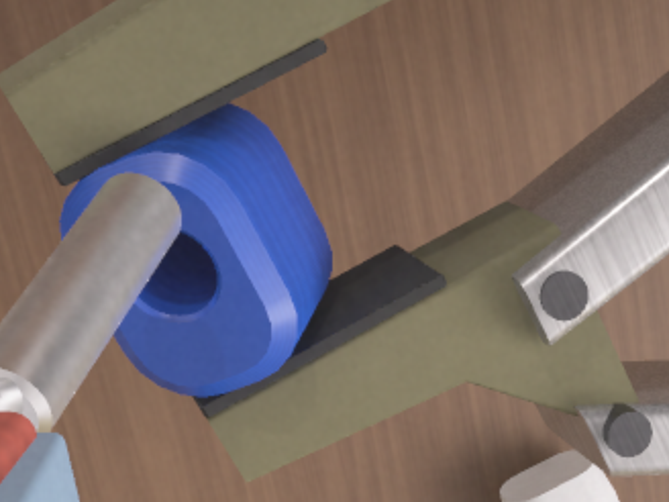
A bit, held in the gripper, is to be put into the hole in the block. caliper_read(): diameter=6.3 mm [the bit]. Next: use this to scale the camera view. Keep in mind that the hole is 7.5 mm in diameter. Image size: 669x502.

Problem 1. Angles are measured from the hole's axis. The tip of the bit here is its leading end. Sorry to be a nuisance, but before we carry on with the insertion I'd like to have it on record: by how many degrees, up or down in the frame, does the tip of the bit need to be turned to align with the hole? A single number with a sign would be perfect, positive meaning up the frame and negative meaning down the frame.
-9°
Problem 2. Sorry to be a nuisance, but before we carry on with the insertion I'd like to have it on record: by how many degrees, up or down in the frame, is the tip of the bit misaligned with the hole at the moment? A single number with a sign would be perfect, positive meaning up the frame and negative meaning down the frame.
+9°
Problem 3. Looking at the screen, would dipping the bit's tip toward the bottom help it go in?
Yes
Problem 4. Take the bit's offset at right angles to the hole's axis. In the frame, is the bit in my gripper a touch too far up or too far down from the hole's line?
up
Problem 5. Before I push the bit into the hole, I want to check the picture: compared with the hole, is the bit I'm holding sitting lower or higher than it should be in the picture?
higher
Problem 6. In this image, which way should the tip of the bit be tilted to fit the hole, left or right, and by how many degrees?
Left, 5 degrees
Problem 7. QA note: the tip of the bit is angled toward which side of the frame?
Right
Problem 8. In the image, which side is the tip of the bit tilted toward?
Right
